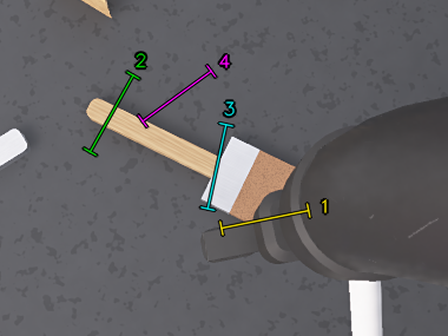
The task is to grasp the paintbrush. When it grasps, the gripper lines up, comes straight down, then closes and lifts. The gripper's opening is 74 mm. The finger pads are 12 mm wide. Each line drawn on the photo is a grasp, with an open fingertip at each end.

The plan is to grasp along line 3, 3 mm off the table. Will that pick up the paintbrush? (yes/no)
yes
